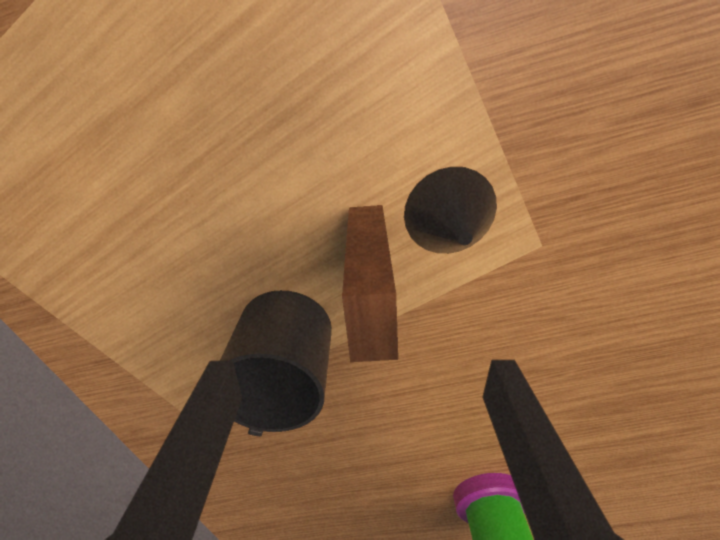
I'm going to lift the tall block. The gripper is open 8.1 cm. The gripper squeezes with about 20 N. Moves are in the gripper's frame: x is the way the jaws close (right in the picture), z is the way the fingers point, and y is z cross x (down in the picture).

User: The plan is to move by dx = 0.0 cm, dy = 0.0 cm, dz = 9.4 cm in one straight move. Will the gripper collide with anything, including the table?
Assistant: No.

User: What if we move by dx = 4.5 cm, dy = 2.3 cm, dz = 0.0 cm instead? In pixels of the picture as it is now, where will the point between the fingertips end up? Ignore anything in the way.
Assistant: (488, 424)

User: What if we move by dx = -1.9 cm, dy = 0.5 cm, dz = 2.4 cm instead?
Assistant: (313, 341)

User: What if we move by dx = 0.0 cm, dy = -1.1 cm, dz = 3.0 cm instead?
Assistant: (361, 299)

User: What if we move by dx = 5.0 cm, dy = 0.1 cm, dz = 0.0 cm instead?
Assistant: (515, 380)
